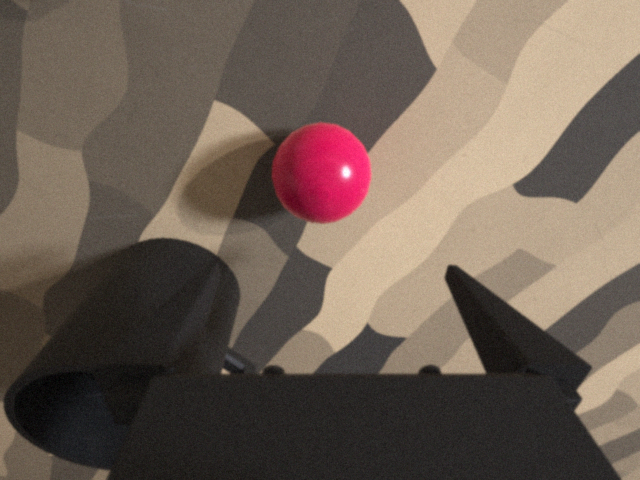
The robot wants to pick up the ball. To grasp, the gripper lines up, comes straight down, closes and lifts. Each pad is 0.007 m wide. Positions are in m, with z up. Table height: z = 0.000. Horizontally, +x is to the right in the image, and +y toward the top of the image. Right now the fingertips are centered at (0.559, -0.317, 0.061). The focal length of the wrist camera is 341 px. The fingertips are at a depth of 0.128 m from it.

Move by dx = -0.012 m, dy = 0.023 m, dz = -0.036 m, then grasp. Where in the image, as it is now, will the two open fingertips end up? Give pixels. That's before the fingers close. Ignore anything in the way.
(200, 175) and (400, 179)

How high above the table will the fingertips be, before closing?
0.025 m

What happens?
It's held firmly, and lifts cleanly.
